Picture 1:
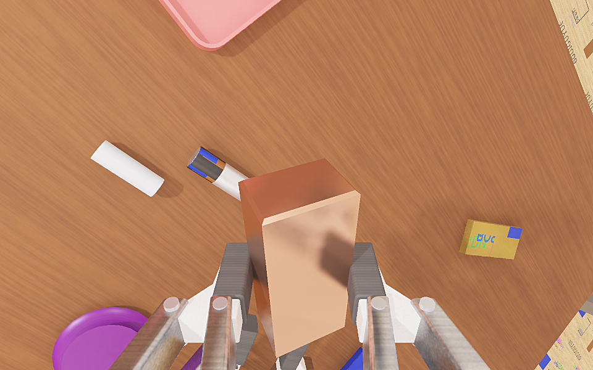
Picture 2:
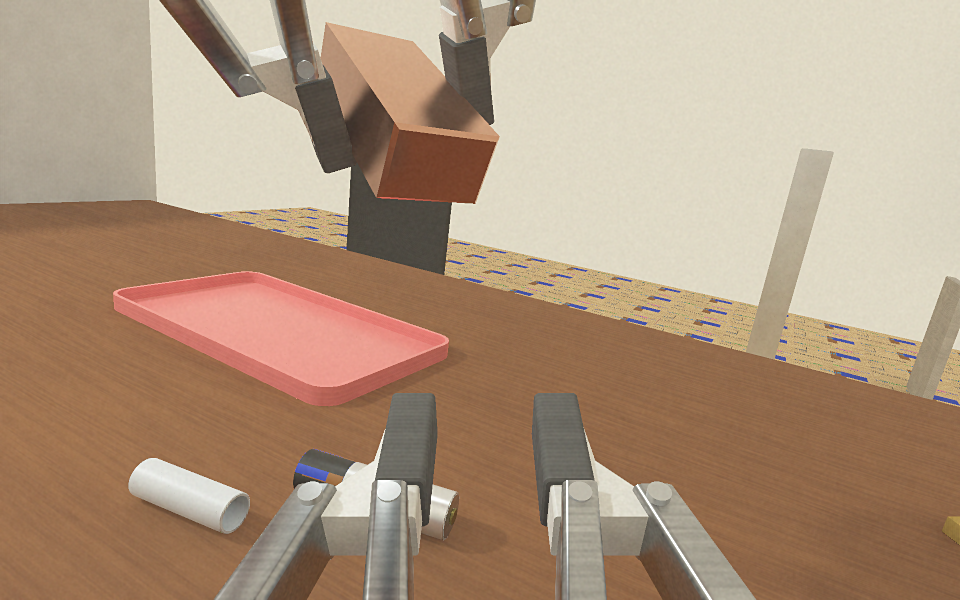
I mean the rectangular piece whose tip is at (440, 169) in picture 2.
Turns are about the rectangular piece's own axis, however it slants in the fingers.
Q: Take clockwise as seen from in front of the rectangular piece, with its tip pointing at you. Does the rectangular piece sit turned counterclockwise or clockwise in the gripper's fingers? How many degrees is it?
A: Clockwise, 24.9°
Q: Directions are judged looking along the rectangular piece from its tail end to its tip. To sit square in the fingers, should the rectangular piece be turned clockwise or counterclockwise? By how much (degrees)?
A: Clockwise, 24.9°
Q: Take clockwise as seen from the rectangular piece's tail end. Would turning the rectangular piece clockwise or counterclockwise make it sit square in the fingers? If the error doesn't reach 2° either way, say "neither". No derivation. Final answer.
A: Clockwise
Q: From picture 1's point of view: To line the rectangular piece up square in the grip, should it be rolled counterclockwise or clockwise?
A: Clockwise
